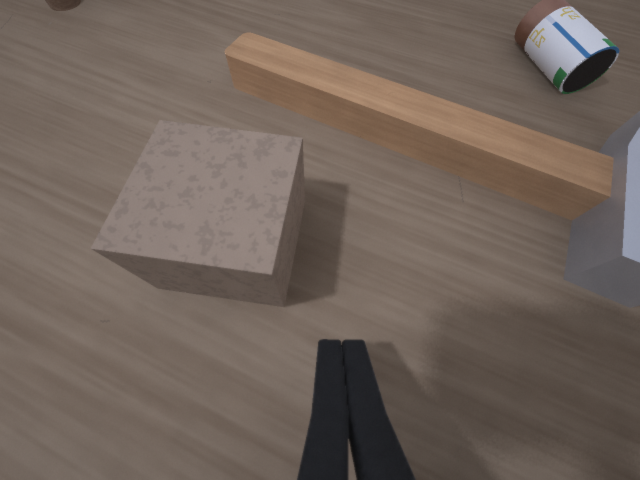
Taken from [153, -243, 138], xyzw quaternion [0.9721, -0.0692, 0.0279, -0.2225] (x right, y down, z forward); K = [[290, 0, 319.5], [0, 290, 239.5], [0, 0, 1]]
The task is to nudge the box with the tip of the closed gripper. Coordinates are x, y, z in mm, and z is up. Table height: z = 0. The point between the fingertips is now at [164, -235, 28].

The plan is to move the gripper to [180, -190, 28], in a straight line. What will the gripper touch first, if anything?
Nothing
